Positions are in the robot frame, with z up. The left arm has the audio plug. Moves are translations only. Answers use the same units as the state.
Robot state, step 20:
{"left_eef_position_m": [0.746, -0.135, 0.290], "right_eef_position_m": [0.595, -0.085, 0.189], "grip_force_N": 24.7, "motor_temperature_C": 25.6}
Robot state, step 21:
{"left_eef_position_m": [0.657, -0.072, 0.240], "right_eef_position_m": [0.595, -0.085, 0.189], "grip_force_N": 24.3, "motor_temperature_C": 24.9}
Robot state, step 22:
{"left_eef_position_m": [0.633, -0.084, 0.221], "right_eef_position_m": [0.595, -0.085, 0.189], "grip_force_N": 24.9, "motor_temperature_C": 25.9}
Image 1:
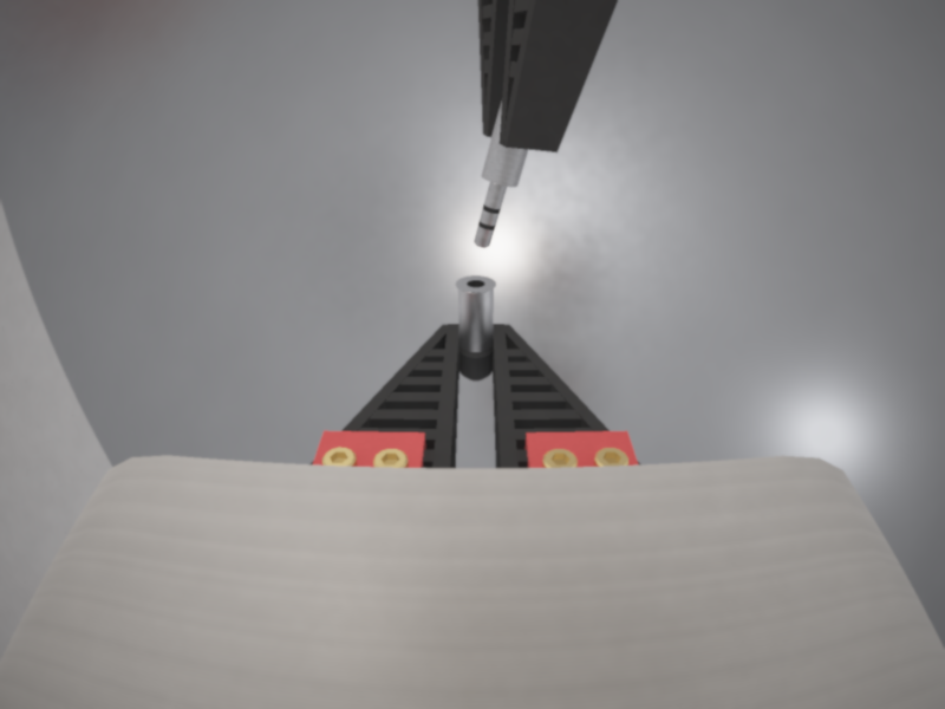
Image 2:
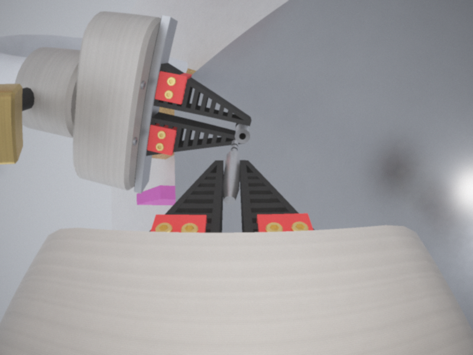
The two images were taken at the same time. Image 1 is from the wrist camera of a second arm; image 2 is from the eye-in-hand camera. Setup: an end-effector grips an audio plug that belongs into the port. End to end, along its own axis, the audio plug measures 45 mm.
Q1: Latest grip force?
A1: 24.9 N

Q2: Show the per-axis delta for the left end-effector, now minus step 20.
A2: [-0.113, 0.051, -0.069]
